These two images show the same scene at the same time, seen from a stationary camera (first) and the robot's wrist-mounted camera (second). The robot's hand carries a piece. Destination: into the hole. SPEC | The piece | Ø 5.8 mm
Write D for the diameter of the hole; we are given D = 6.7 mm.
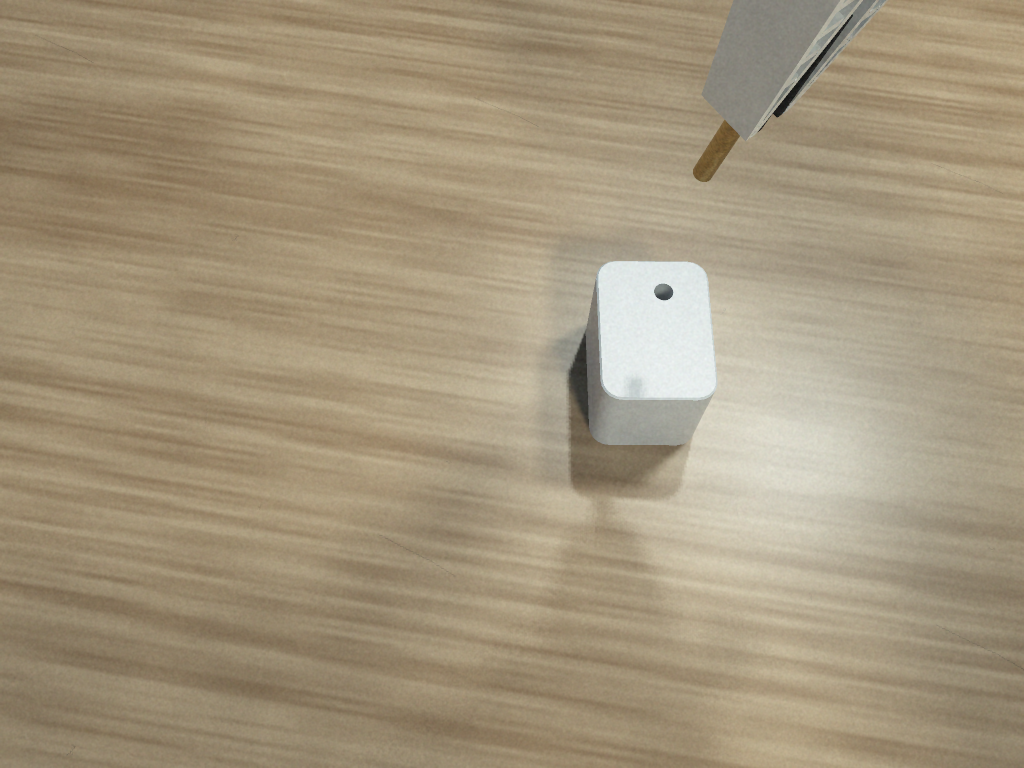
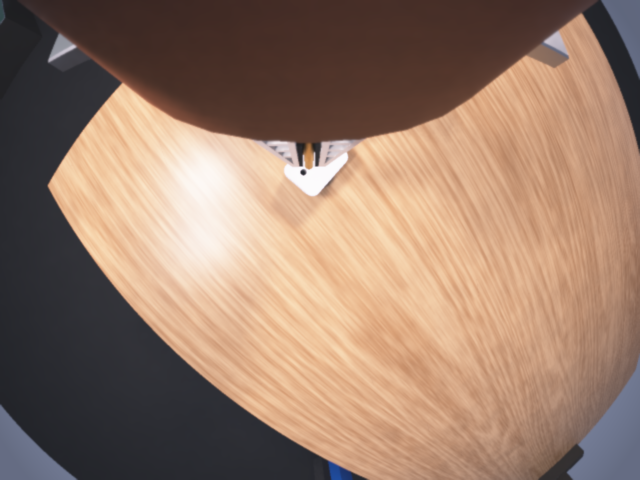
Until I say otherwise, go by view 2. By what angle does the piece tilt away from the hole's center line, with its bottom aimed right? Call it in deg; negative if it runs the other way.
4

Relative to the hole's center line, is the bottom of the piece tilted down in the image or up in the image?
down

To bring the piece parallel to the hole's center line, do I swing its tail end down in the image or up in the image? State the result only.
down

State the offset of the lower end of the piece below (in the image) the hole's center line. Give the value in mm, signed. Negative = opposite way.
-0.4

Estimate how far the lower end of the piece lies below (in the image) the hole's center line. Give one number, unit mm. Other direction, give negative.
-0.4
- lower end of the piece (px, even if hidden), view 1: (701, 174)
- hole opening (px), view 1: (663, 291)
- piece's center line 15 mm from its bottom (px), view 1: (721, 145)
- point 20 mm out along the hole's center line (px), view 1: (673, 261)
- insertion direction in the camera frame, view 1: [-0.02, 0.41, 0.91]
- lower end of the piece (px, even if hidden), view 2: (309, 165)
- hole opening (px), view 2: (303, 172)
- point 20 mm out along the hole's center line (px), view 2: (304, 170)
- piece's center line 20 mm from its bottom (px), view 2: (308, 158)
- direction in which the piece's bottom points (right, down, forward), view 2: [-0.04, -0.04, 1.00]
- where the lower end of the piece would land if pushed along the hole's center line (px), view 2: (304, 171)
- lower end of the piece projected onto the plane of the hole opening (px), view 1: (663, 293)

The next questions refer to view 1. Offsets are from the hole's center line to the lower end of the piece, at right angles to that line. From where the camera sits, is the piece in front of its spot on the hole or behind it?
in front
